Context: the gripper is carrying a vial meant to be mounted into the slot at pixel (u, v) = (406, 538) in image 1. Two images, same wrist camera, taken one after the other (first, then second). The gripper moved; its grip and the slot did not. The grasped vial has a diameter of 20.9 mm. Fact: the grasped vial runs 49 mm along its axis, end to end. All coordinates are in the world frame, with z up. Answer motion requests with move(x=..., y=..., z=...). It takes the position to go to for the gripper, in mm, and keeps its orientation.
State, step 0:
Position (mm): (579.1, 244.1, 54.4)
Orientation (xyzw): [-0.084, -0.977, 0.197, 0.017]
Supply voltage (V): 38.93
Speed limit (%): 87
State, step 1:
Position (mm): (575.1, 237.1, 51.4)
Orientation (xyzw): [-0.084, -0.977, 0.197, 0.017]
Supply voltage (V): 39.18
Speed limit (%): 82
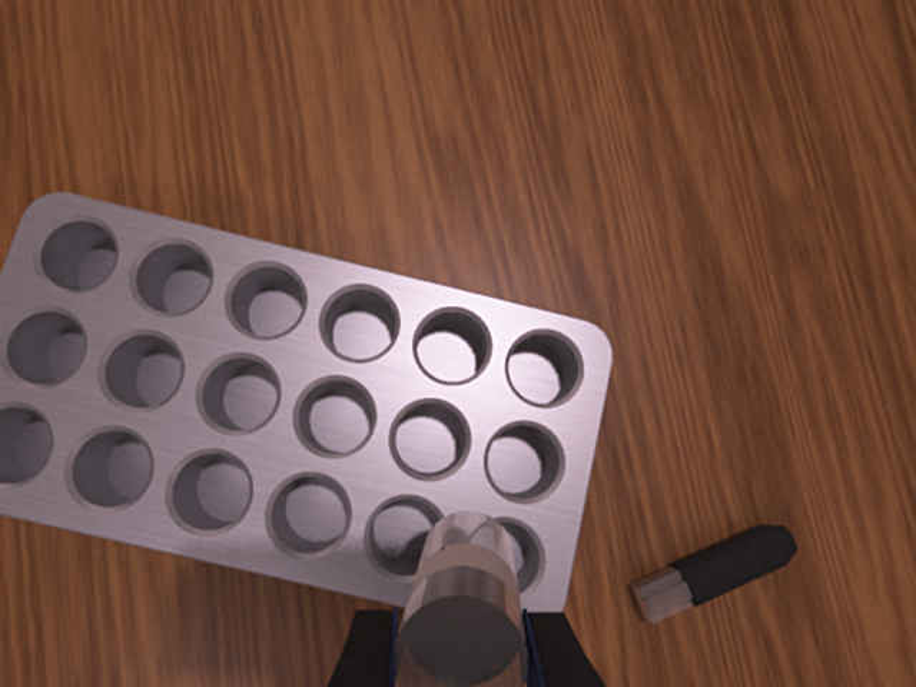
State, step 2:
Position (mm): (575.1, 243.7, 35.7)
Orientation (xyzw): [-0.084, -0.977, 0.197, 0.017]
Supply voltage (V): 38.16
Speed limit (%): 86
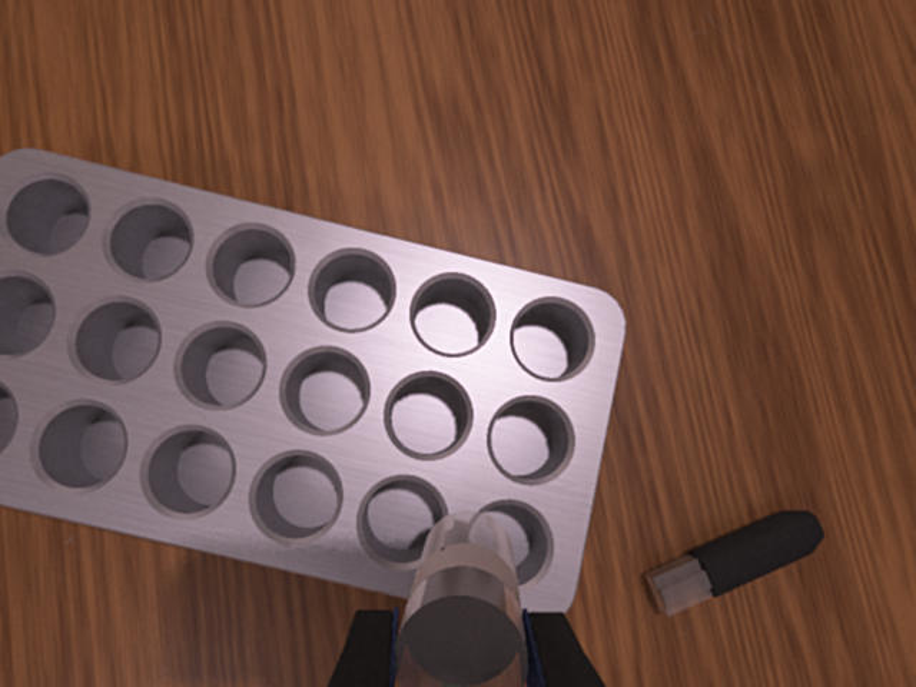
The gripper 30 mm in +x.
move(x=605.1, y=243.7, z=35.7)

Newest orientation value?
[-0.084, -0.977, 0.197, 0.017]

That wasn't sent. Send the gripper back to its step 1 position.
move(x=575.1, y=237.1, z=51.4)
